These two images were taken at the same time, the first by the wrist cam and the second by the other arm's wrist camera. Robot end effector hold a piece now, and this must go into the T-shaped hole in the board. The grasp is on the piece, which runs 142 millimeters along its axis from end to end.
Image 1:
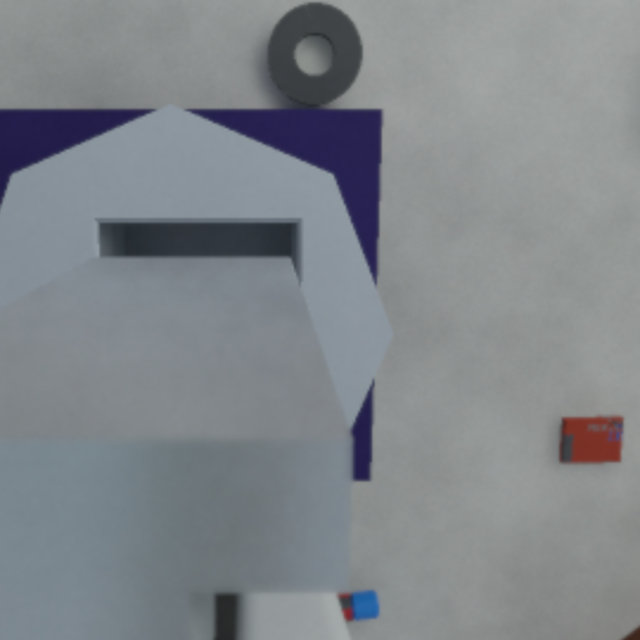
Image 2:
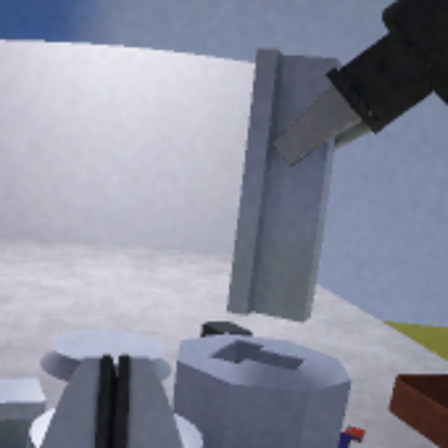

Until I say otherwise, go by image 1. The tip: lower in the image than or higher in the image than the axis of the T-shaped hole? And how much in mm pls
Lower, 3 mm
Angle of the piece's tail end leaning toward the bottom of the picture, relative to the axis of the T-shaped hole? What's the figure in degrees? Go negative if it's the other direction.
0
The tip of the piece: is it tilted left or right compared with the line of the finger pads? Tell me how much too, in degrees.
0°
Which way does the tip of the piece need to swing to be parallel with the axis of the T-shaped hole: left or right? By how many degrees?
0°
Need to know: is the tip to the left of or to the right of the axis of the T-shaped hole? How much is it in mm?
0 mm
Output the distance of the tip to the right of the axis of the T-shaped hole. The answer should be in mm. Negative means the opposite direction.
0
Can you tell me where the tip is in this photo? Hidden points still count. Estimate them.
x=194, y=353
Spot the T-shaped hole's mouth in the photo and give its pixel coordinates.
x=199, y=322
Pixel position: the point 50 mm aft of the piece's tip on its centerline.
x=174, y=409
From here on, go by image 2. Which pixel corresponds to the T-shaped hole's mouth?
x=261, y=355
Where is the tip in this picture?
x=272, y=312
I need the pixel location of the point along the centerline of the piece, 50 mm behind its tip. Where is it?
x=284, y=224
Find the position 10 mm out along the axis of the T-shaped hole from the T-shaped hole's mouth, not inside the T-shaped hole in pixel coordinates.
x=263, y=339
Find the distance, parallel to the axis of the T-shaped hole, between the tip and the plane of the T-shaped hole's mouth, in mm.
26 mm
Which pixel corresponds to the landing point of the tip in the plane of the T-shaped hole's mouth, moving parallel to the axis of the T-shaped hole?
x=266, y=356
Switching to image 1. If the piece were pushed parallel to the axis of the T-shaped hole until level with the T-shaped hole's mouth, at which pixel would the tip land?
x=201, y=333
